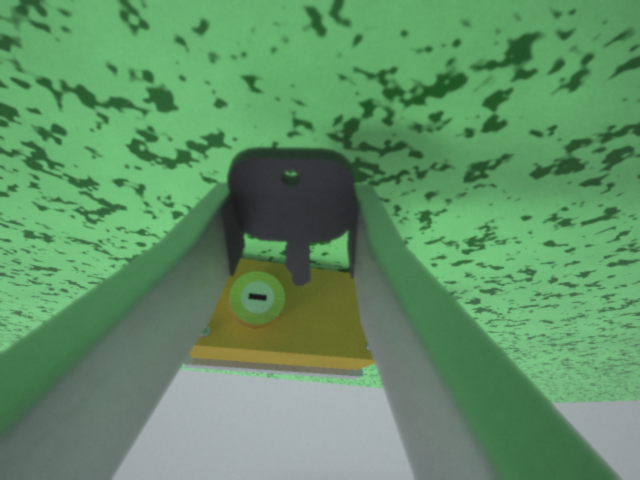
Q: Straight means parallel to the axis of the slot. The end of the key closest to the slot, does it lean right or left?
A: It leans right.
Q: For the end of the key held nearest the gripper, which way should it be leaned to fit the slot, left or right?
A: right
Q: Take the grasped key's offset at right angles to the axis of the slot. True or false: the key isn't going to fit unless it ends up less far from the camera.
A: False
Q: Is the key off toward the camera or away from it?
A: toward
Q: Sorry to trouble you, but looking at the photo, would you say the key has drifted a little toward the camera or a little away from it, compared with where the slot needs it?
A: toward
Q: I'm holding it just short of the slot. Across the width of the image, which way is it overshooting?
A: To the right.
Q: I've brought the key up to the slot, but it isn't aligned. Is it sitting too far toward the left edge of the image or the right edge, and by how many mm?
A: The right edge, 11.2 mm
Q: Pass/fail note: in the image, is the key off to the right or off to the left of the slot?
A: Off to the right
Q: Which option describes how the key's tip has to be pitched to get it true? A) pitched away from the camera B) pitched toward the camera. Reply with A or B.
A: A
